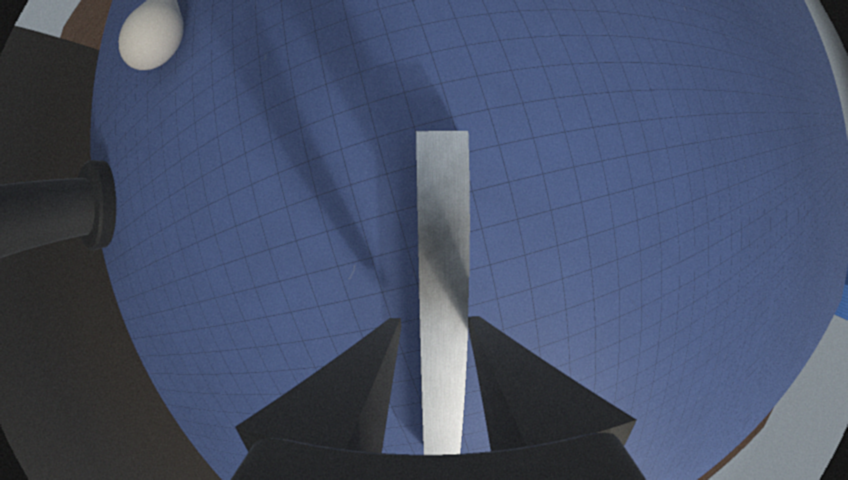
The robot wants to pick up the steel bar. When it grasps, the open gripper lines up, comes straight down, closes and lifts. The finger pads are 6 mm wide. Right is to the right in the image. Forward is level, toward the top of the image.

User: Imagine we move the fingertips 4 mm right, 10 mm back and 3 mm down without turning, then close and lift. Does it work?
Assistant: Yes

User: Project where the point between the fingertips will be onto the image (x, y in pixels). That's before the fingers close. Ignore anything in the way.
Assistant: (441, 336)

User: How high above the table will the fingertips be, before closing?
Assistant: 11 mm
